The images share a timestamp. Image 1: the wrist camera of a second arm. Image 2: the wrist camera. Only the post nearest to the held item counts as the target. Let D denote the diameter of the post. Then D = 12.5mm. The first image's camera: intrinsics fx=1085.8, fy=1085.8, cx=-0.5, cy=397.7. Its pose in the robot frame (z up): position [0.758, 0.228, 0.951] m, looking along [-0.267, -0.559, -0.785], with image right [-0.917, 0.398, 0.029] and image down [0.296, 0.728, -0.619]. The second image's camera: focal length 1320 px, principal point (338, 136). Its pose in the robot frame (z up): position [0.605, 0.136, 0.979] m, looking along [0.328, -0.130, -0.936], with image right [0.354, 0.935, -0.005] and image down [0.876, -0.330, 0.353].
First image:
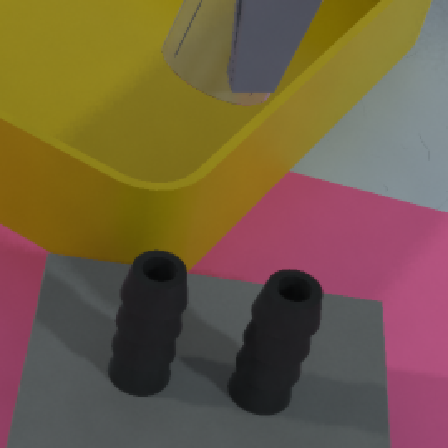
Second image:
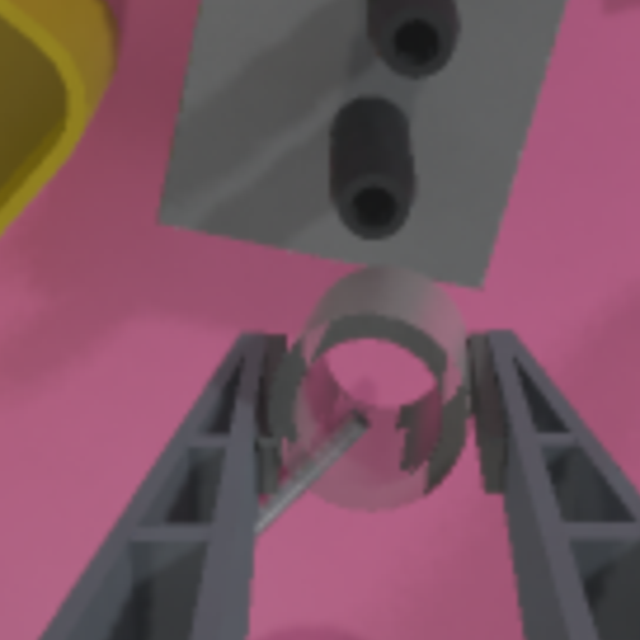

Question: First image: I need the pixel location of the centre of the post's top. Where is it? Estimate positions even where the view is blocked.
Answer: (159, 269)
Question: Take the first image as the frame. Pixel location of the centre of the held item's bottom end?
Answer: (215, 71)
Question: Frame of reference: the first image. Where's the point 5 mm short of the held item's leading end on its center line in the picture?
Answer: (230, 41)
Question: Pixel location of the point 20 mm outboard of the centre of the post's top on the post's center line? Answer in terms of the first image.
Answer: (177, 182)
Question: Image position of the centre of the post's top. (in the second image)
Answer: (373, 207)
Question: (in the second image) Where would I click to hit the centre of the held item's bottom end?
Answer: (385, 346)
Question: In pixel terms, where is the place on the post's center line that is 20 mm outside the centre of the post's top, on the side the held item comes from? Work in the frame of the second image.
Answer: (377, 274)
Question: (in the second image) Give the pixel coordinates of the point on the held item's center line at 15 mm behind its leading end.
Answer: (376, 382)
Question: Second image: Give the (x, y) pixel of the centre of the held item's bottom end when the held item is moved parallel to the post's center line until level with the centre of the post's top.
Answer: (377, 192)
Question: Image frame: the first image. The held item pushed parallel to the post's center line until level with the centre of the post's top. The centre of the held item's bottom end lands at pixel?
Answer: (172, 270)
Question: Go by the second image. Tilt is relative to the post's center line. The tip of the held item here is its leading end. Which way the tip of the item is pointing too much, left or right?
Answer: It points too much to the right.
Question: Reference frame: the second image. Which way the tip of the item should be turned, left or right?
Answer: It should be turned to the left.
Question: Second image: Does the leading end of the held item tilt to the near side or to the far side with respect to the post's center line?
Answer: Far side
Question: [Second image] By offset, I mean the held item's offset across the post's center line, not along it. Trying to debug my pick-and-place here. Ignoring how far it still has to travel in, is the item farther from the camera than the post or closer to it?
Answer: Closer
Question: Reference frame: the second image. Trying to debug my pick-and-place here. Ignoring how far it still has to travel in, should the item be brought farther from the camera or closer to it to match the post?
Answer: Farther
